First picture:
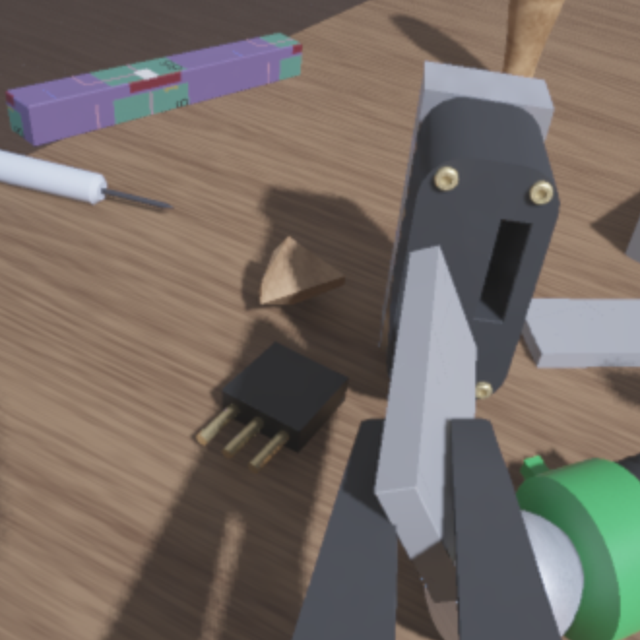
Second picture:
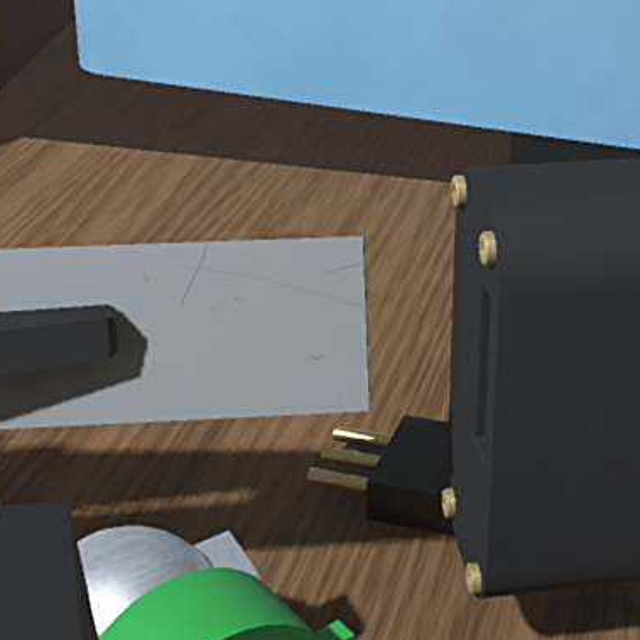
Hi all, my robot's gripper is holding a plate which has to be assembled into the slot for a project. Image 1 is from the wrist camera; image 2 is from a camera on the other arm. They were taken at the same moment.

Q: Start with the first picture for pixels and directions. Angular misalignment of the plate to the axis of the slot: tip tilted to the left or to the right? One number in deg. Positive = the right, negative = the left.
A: 3
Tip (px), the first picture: [444, 301]

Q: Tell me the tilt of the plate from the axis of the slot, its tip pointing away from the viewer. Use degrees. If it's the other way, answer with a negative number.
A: 1

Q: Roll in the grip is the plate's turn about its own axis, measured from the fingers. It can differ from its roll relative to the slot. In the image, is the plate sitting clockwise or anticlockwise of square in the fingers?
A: anticlockwise

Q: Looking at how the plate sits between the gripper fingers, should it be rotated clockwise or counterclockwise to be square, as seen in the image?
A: Clockwise
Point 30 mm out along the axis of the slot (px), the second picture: [288, 386]
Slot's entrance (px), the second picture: [481, 371]

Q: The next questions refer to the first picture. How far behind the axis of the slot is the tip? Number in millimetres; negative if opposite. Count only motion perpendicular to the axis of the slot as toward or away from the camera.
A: -6

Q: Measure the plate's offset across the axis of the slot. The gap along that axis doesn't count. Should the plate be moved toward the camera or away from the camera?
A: away from the camera
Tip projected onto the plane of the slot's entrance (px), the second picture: [463, 315]
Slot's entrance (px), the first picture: [501, 273]
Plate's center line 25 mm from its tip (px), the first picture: [438, 381]
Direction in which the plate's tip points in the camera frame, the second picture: [0.99, -0.03, 0.11]
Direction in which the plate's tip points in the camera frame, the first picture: [0.08, -0.59, 0.80]
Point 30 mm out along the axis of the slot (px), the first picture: [513, 360]
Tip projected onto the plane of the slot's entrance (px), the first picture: [443, 258]
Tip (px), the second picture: [365, 322]

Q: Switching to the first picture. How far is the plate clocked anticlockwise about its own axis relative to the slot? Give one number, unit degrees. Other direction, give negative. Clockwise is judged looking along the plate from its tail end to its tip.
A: 27

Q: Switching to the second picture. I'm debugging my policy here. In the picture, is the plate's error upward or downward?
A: Upward
